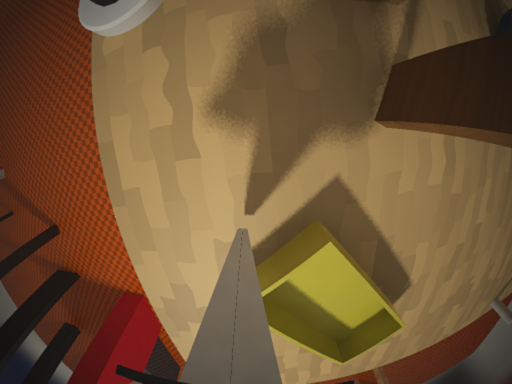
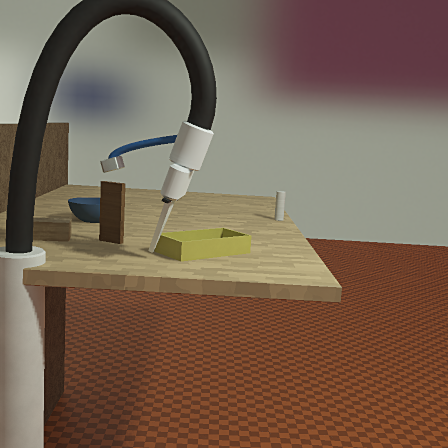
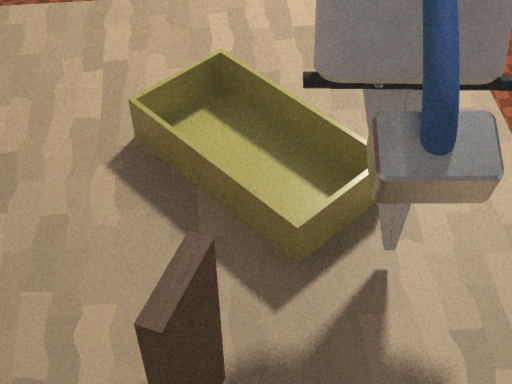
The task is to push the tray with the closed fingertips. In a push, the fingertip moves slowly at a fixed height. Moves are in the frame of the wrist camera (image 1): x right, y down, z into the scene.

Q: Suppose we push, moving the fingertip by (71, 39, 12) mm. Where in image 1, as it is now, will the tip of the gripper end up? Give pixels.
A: (327, 272)

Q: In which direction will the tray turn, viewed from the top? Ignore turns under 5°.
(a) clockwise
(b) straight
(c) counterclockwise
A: a

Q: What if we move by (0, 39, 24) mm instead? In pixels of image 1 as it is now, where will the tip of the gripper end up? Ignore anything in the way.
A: (244, 269)

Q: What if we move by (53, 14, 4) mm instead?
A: (310, 247)

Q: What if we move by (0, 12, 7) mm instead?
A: (243, 244)

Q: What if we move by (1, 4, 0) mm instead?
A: (244, 236)

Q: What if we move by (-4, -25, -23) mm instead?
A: (233, 199)

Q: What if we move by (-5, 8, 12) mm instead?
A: (237, 238)
